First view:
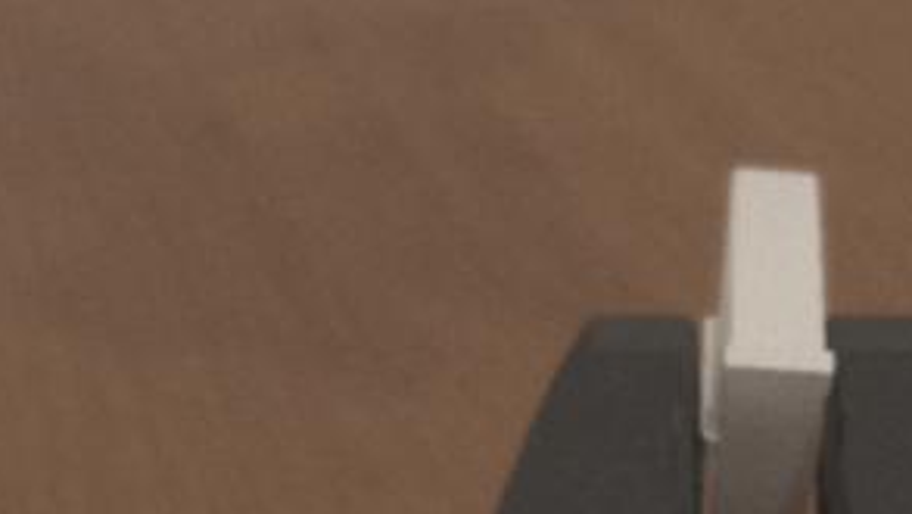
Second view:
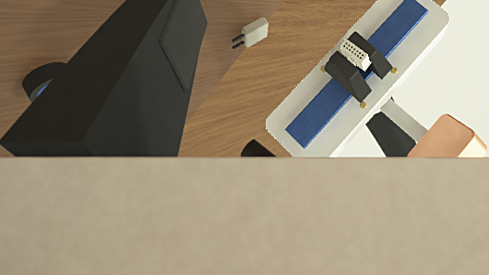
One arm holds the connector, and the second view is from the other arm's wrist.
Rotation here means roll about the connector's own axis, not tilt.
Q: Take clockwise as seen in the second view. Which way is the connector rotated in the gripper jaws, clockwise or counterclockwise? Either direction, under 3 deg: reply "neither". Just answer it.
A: counterclockwise

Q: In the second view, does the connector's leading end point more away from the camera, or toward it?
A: toward
